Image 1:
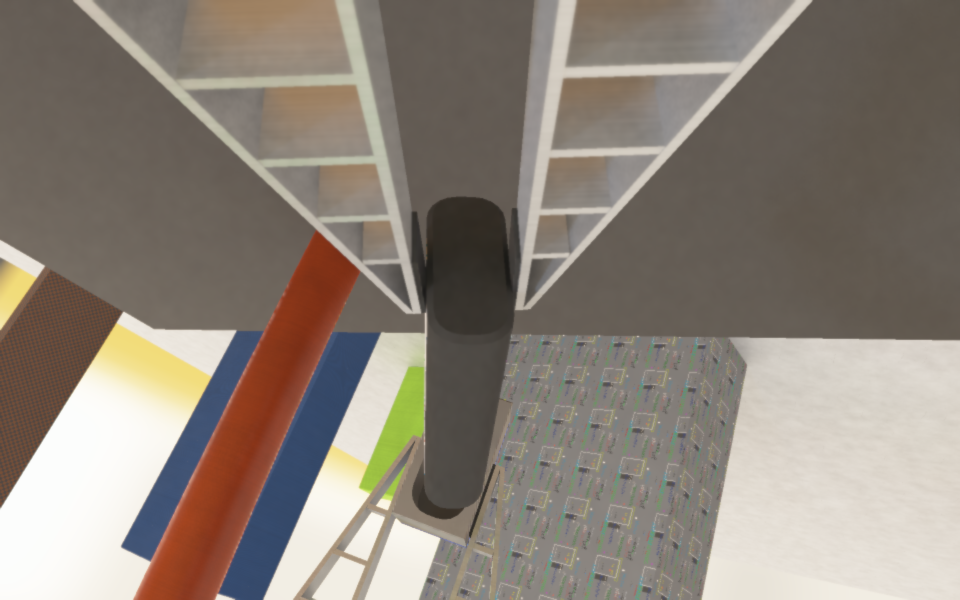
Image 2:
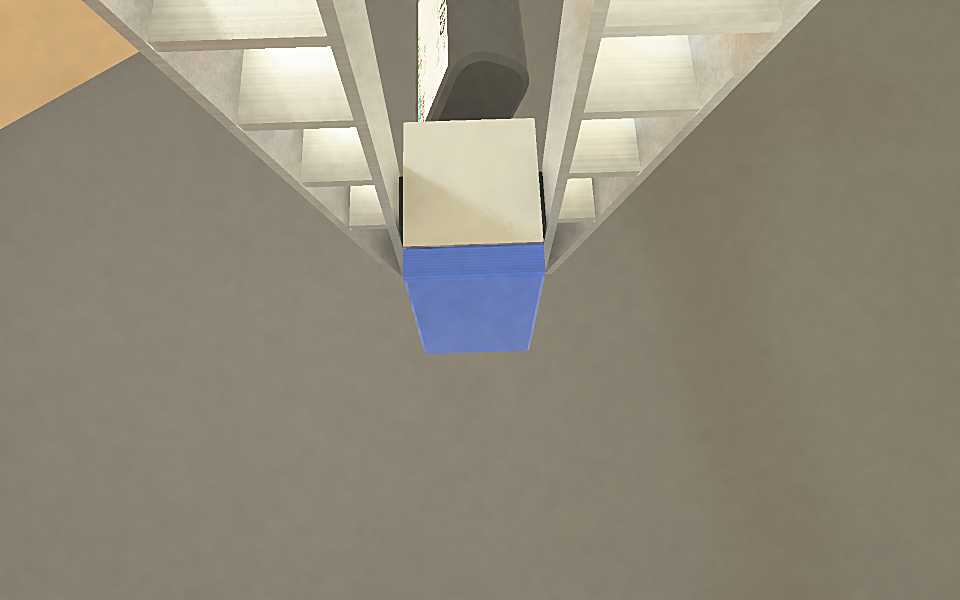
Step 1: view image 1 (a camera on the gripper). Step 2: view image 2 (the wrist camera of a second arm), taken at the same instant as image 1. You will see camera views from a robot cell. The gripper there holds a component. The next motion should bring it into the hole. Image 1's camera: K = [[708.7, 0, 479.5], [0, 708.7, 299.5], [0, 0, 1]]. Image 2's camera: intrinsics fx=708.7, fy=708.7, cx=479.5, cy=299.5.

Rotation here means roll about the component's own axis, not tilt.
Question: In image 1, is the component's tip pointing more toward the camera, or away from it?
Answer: Away
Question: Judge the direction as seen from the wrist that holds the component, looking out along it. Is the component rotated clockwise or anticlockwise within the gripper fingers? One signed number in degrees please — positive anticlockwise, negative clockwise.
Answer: 1
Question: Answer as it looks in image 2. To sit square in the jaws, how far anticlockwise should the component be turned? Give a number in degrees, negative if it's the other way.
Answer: 1
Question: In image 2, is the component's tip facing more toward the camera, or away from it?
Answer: Toward
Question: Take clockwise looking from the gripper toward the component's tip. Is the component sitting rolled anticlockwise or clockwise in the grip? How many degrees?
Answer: 1 degree anticlockwise
